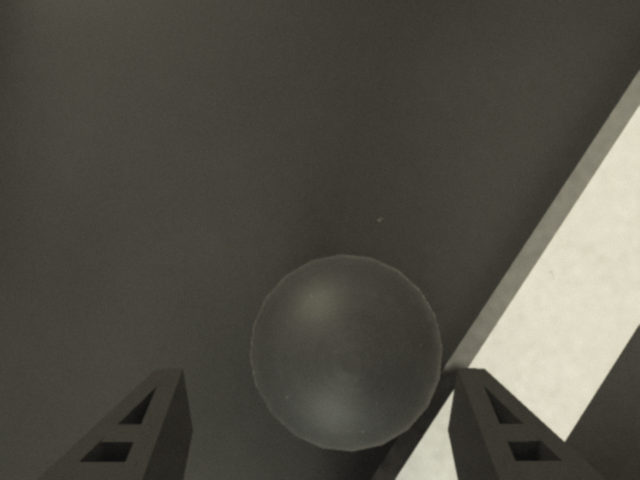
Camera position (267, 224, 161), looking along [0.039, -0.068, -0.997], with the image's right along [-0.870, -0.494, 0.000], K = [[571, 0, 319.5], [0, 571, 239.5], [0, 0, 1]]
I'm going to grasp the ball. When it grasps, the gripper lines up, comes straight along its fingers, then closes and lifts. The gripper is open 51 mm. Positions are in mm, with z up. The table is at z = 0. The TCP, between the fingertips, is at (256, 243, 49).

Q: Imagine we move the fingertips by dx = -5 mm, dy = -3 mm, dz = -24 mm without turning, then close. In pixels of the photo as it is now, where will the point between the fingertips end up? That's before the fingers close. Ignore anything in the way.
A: (345, 379)

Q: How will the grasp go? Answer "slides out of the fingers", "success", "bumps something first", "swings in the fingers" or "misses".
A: success

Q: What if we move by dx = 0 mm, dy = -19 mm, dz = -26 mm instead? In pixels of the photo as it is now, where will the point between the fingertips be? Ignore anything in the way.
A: (359, 307)
